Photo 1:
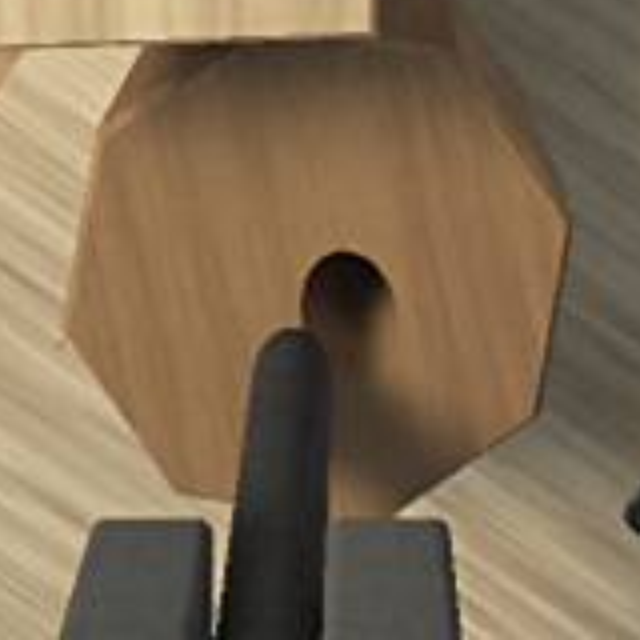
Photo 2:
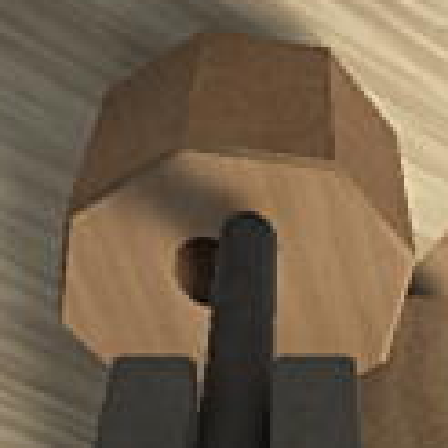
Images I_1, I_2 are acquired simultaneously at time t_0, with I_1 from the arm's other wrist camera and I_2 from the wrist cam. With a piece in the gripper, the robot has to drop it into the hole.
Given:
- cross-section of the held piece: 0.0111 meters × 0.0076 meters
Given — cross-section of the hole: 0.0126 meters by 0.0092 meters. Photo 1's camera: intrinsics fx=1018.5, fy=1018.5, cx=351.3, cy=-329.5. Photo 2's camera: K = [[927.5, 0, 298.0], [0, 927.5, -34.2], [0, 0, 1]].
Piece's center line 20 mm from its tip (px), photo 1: (276, 577)
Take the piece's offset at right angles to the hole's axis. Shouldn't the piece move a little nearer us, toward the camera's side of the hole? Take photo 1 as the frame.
Yes
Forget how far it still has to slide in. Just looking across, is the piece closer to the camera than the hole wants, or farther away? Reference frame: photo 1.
farther away
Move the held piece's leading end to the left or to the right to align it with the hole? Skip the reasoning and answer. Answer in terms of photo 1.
Right
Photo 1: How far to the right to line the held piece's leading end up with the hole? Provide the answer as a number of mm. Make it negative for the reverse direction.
5
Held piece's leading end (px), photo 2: (248, 245)
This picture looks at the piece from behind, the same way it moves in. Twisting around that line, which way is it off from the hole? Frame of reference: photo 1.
Clockwise.
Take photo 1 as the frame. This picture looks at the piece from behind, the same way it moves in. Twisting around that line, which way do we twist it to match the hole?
Counterclockwise.
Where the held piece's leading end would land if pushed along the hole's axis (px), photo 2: (248, 239)
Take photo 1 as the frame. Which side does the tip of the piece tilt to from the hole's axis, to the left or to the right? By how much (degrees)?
0°
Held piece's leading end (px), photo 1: (292, 386)
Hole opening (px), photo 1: (349, 316)
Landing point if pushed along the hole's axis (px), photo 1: (292, 378)
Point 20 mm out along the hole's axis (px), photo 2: (193, 401)
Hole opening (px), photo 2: (209, 273)
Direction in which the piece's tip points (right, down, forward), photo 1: [0.00, 0.00, 1.00]
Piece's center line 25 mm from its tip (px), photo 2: (236, 412)
